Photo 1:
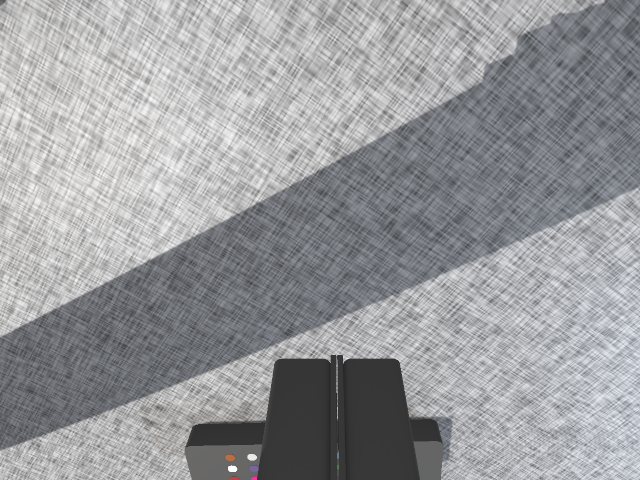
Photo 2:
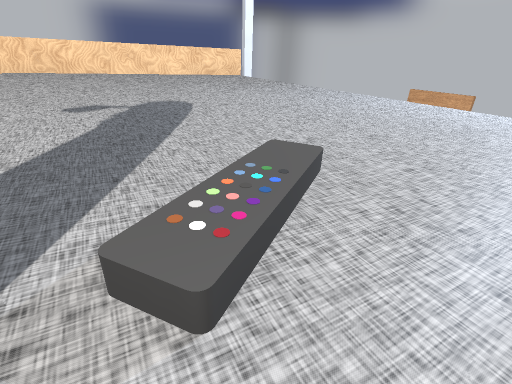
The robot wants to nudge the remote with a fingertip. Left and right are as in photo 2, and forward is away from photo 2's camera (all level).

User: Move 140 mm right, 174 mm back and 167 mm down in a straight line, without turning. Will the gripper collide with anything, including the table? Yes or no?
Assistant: Yes
